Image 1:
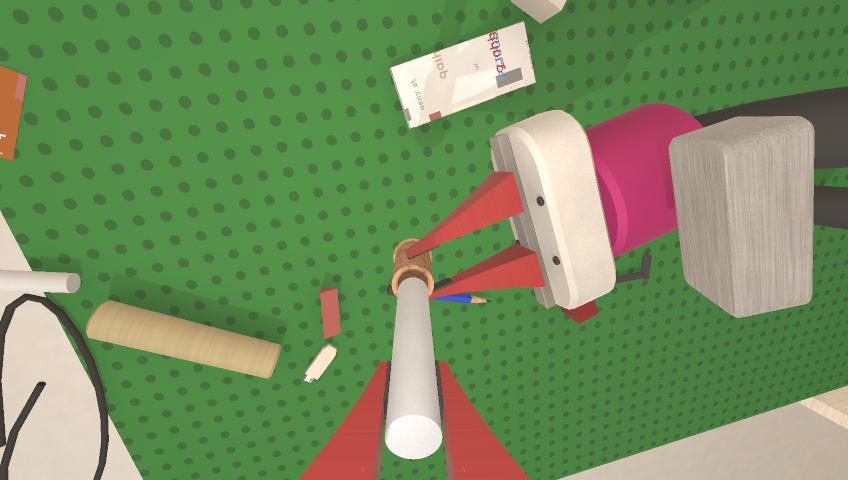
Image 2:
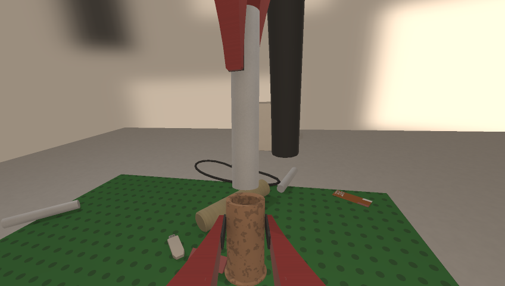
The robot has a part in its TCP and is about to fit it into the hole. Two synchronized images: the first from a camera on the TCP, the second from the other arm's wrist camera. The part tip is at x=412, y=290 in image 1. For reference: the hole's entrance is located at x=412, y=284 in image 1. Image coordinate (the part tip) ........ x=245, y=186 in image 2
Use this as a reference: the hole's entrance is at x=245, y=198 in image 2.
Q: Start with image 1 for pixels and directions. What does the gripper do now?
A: It's lined up and straight, so push it straight in.
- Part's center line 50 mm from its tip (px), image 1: x=413, y=347
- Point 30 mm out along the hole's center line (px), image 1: x=412, y=312
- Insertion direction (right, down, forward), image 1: [-0.01, -0.33, 0.94]
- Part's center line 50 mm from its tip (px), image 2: x=245, y=95
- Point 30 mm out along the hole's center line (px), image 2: x=245, y=146
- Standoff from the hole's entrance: 7.5 mm
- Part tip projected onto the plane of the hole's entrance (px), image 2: x=245, y=198
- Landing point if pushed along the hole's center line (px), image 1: x=412, y=284
